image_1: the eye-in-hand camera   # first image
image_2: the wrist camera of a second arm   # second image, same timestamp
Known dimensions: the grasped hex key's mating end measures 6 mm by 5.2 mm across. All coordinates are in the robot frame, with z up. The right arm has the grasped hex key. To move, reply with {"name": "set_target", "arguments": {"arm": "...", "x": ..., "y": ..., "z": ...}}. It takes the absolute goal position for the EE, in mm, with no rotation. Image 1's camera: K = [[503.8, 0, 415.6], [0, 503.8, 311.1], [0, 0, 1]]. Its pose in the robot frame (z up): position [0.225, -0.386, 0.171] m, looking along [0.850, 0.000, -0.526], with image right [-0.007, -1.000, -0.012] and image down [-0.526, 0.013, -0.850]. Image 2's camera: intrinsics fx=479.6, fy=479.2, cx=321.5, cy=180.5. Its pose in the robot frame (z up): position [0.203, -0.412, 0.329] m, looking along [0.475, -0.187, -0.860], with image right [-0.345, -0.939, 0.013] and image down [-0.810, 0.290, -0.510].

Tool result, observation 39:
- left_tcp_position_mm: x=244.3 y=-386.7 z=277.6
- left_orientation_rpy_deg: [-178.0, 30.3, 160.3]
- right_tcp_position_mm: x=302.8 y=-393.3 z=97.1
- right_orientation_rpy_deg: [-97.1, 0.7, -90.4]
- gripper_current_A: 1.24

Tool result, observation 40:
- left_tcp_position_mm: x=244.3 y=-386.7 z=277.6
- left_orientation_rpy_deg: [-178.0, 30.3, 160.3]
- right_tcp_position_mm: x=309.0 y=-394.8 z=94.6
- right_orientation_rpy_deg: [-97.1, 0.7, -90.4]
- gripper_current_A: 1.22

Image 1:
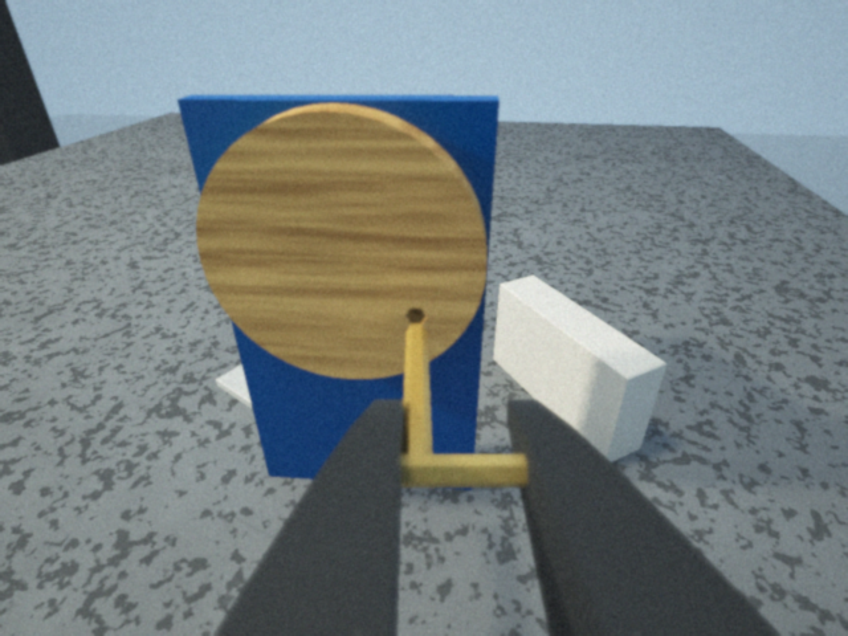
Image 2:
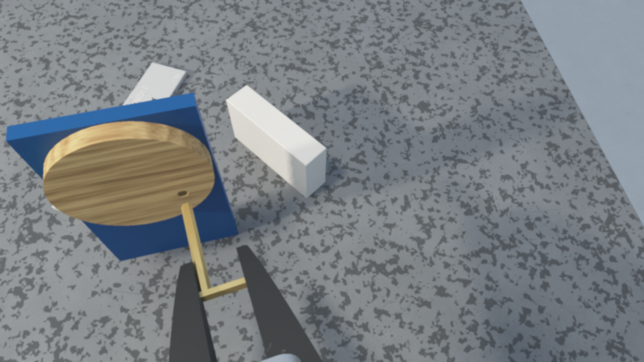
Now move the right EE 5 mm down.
{"name": "set_target", "arguments": {"arm": "right", "x": 309.0, "y": -394.8, "z": 89.6}}
